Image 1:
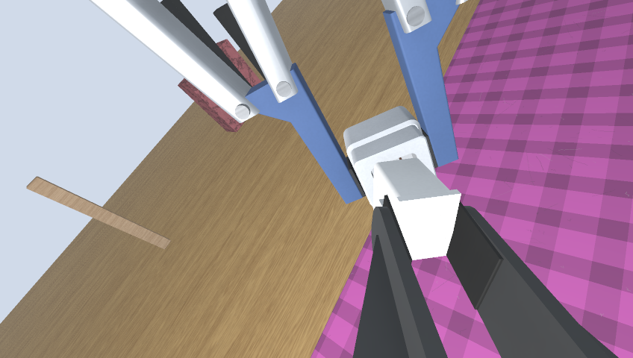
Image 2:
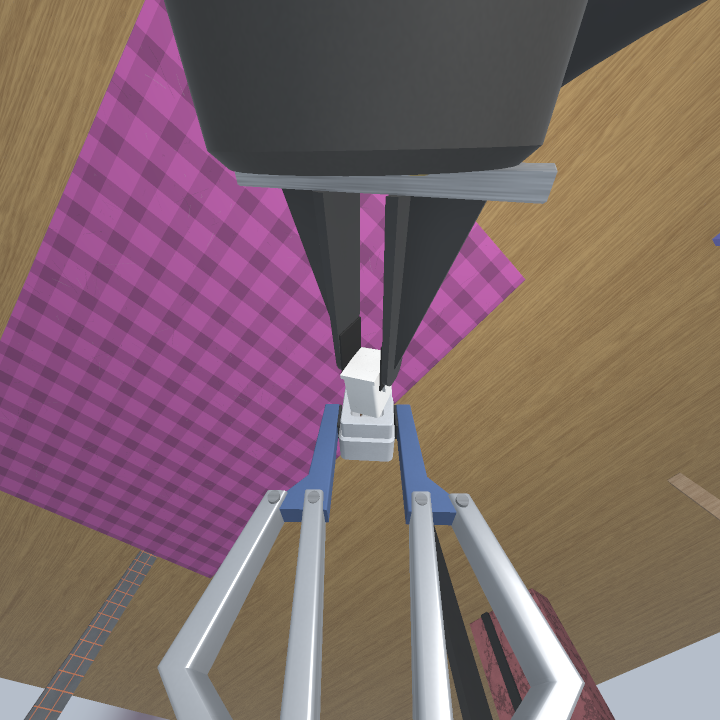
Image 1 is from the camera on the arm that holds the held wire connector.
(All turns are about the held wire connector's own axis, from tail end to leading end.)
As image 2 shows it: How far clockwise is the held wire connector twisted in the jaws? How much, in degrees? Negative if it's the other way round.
-4
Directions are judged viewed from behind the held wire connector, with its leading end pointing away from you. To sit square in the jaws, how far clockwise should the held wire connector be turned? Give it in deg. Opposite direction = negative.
4
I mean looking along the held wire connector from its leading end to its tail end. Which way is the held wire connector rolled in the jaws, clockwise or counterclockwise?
clockwise
